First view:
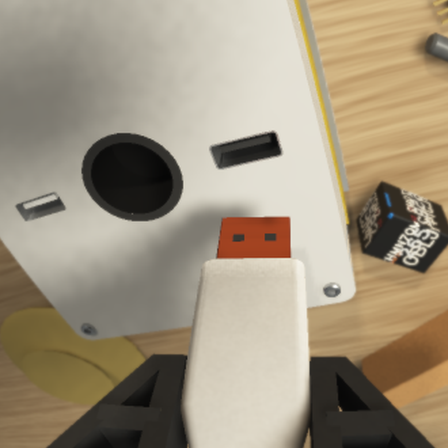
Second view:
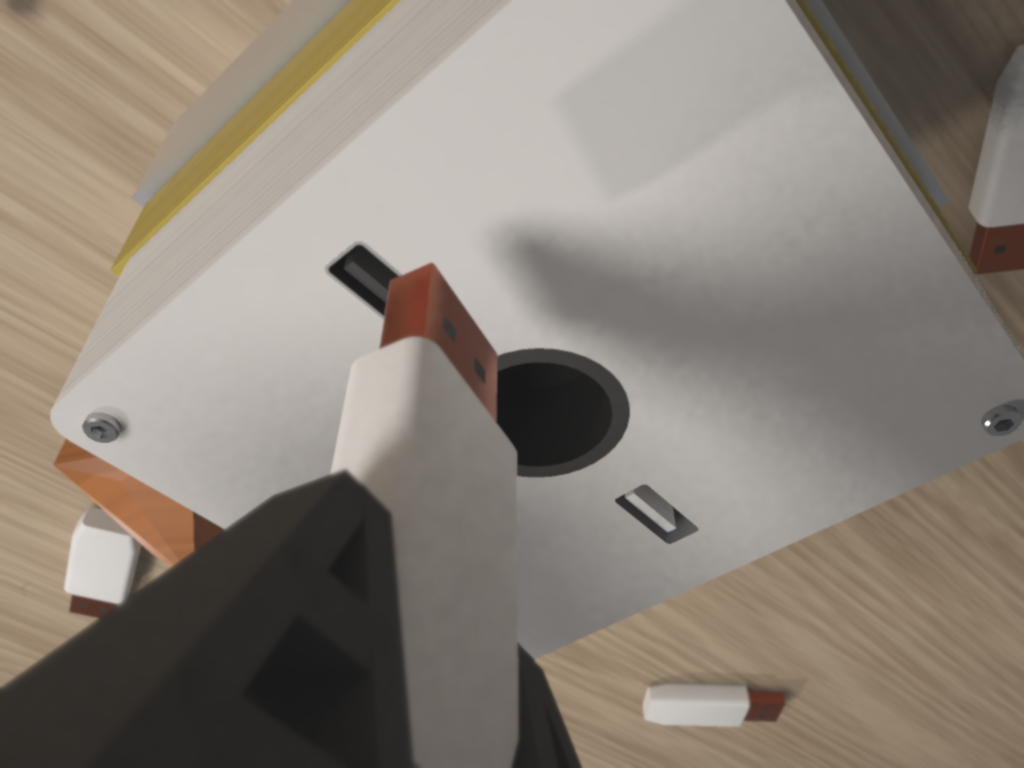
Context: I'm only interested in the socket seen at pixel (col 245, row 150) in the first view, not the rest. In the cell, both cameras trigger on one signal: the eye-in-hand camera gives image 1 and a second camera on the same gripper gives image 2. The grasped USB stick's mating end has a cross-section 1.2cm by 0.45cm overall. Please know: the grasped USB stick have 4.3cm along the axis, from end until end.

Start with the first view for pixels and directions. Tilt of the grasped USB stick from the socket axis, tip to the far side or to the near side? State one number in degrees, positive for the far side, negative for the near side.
-0.2
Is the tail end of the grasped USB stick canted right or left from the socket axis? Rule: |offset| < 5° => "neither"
neither
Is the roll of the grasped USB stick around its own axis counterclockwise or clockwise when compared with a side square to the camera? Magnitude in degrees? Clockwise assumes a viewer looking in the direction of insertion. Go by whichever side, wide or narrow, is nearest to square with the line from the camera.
5.8° counterclockwise
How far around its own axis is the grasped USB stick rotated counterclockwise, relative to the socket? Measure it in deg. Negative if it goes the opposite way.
-13.7
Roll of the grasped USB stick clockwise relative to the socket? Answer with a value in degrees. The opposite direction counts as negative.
13.7
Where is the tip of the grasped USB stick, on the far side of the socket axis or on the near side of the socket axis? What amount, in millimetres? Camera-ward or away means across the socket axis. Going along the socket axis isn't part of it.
8.5 mm to the far side
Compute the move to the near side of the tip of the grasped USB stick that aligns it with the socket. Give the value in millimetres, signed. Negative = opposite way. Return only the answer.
8.5
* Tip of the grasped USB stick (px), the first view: (256, 225)
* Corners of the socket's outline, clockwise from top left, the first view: (209, 147), (275, 131), (282, 154), (218, 168)
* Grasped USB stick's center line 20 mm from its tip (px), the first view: (251, 312)
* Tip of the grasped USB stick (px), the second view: (445, 317)
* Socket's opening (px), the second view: (387, 293)
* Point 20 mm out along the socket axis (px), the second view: (365, 432)
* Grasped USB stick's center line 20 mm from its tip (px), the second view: (431, 485)
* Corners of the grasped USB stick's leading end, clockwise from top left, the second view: (388, 279), (433, 259), (498, 353), (457, 370)
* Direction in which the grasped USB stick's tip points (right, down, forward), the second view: [0.00, -0.68, 0.74]
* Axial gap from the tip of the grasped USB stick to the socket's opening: 11.4 mm
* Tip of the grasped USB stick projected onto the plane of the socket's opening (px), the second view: (451, 245)
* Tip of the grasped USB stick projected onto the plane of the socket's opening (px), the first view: (259, 189)
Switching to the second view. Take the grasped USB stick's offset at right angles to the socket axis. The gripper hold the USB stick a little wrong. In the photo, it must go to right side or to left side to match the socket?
Left side
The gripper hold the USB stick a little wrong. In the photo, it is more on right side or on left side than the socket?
Right side
